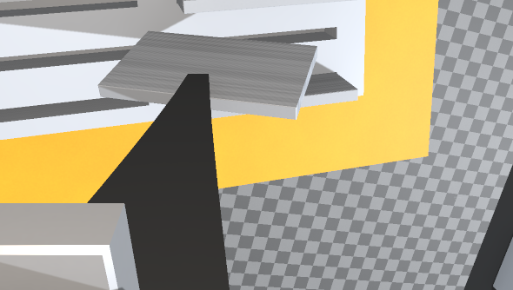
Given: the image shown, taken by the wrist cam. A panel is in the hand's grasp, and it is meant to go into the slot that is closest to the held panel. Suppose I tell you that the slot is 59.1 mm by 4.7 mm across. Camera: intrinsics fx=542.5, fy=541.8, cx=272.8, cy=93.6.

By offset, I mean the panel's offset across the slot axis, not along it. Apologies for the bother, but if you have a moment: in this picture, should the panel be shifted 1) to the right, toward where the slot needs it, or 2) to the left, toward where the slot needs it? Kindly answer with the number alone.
1

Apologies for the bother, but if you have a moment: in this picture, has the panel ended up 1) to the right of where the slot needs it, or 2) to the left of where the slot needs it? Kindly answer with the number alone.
2

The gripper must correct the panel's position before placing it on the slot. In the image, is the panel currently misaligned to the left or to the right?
To the left

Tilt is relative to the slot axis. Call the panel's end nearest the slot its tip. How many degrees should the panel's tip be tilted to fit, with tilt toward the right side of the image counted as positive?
-27°

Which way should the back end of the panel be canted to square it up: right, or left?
It should be canted right.

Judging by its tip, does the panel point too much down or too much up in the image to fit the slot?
up

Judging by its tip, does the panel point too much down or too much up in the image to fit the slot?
up

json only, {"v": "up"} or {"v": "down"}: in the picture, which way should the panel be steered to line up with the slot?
{"v": "down"}
